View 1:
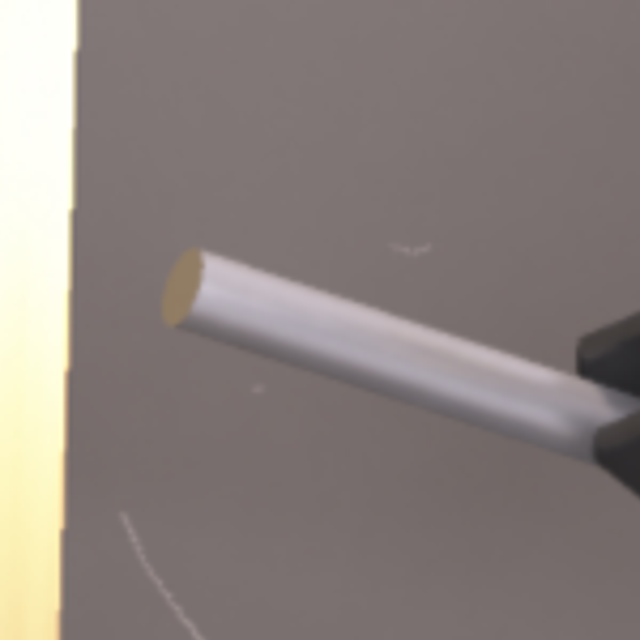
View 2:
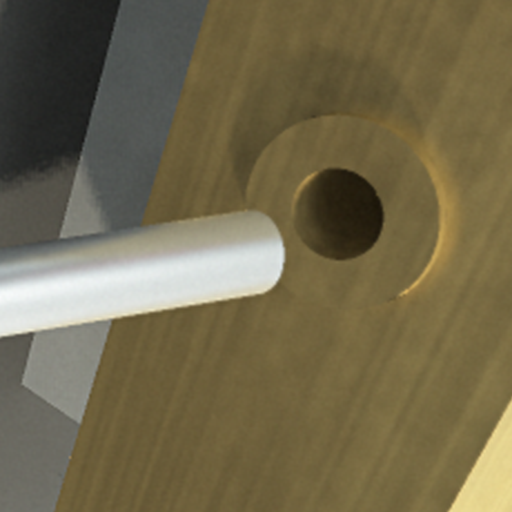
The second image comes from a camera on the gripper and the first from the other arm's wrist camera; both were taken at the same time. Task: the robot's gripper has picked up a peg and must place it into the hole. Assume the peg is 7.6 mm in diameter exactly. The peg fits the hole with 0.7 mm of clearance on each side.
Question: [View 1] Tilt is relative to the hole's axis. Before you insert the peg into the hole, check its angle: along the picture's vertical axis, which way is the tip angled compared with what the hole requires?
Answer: Up
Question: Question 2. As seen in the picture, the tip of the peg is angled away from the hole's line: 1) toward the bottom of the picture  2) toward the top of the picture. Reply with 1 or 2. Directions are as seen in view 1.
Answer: 2
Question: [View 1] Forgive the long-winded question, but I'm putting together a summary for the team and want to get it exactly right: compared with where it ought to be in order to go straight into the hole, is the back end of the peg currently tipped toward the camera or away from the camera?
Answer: Away
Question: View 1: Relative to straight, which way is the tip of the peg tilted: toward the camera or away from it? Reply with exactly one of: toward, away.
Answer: toward
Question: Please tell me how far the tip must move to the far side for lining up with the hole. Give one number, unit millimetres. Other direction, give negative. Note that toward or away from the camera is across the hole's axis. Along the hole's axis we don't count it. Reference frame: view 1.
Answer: 0.2
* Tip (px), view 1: x=182, y=287
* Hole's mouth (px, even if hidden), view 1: x=43, y=271
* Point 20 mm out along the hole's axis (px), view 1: x=259, y=299
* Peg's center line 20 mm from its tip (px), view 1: x=371, y=350
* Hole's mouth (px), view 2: x=336, y=214
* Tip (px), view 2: x=253, y=252
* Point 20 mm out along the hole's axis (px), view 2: x=199, y=271
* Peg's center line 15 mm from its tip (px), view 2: x=105, y=275
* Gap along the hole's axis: 12.8 mm
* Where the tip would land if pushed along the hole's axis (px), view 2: x=338, y=216
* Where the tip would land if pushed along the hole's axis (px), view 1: x=44, y=268
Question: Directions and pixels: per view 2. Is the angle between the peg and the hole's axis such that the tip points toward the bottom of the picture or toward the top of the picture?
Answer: Down
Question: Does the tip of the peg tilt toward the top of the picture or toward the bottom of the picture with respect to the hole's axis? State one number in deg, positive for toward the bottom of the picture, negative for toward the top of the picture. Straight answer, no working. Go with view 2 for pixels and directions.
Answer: 12
